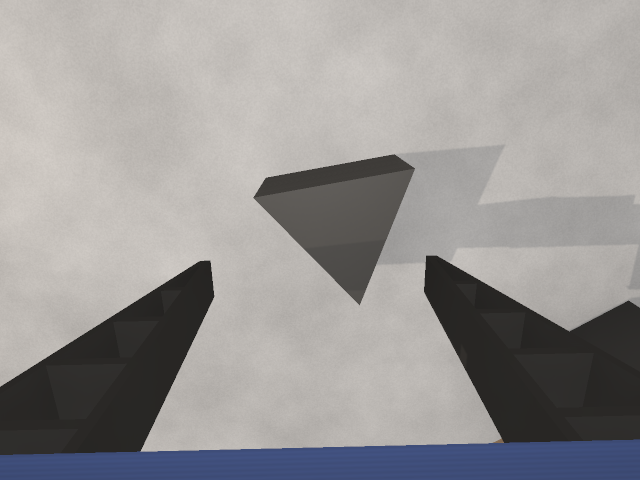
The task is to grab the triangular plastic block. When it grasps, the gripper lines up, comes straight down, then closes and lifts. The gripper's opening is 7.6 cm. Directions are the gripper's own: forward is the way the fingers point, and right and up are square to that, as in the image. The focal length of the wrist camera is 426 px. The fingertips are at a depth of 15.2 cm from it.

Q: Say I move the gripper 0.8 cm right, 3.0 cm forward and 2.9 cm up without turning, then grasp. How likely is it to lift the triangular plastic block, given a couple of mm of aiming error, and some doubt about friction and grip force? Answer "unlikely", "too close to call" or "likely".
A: likely
